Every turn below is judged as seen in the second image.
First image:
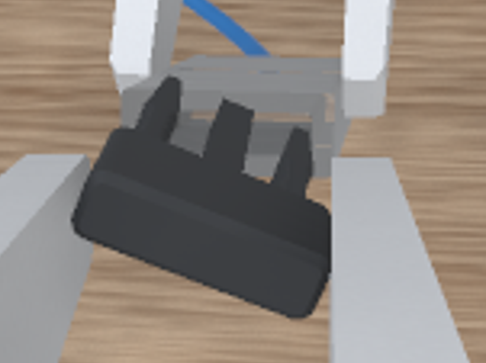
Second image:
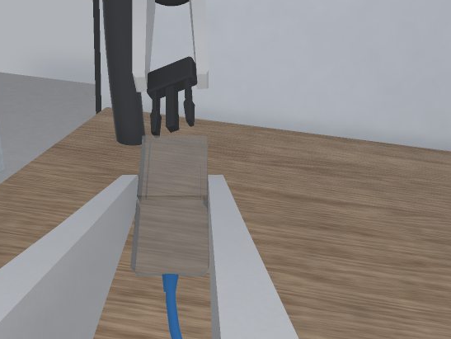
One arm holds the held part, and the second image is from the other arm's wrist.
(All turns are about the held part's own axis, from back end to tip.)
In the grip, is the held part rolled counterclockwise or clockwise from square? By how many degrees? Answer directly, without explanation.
counterclockwise, 23°
